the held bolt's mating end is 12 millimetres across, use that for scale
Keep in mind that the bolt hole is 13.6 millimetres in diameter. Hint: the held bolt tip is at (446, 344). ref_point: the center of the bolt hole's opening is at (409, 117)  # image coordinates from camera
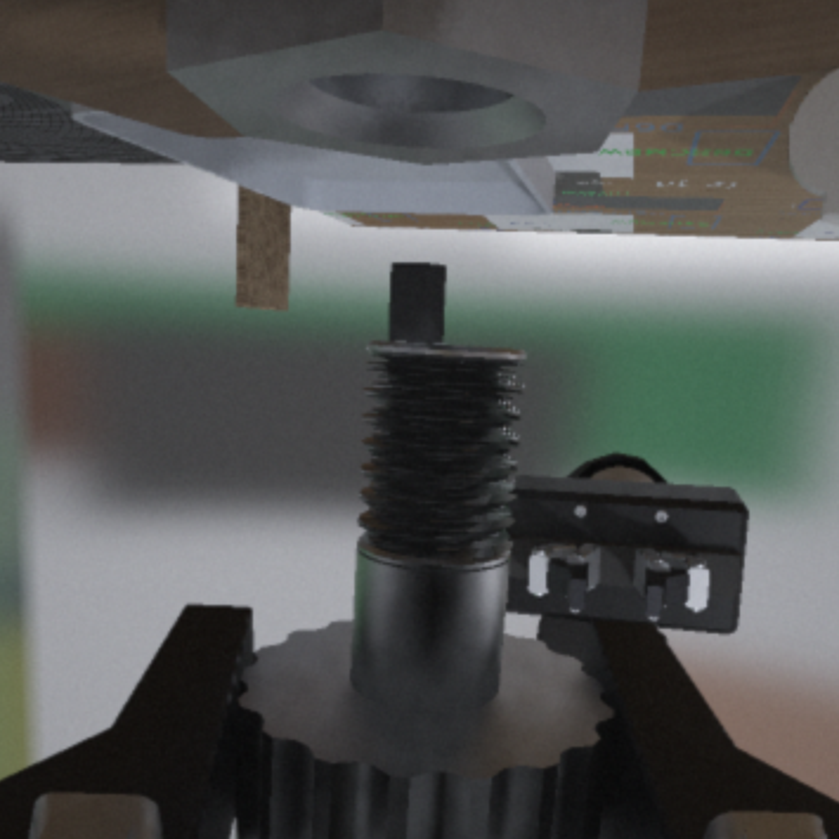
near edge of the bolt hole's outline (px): (407, 85)
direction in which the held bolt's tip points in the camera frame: [0.06, -0.98, -0.18]
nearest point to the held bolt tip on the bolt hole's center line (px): (397, 342)
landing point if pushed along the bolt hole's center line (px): (460, 132)
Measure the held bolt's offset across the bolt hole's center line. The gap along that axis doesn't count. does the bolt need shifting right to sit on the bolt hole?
no
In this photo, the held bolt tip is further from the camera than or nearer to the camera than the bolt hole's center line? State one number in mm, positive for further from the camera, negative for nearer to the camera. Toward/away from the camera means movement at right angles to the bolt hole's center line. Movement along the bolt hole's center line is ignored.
3.2
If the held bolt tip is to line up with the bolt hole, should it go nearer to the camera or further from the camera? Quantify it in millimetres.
3.2 mm nearer
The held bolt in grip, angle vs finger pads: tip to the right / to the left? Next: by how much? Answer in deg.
0°
